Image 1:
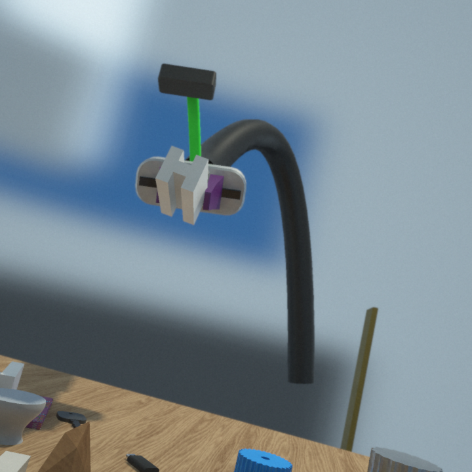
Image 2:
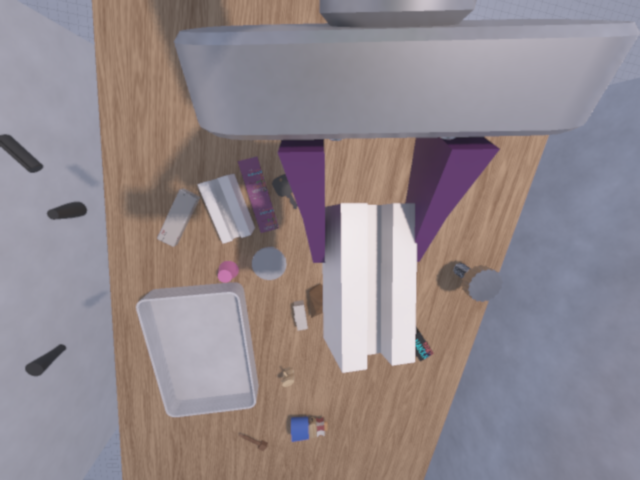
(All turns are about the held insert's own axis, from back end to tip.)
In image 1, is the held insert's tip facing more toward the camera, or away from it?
Toward
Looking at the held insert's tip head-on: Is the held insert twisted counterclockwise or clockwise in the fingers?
Clockwise
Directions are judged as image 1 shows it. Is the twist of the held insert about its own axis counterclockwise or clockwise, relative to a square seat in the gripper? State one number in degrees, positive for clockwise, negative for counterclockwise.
13
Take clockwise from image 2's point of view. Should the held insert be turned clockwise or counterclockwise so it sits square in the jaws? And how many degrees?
Clockwise, 13°
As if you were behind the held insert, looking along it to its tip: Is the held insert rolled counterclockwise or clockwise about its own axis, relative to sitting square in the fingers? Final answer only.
Counterclockwise
